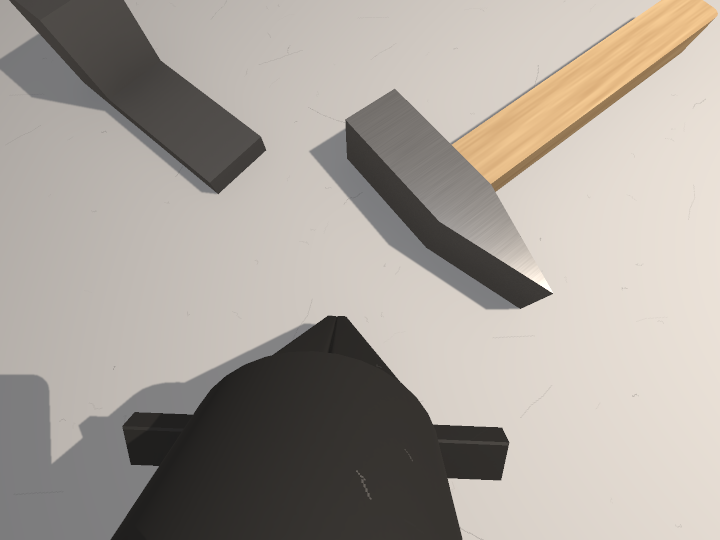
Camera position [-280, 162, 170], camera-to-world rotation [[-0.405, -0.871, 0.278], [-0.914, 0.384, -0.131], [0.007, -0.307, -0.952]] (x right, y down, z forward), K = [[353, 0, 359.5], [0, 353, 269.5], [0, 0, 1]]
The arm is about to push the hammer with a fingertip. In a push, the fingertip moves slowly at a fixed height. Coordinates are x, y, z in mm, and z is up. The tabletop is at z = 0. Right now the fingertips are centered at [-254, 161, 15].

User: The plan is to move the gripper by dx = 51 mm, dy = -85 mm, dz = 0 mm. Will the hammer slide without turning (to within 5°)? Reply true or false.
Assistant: true
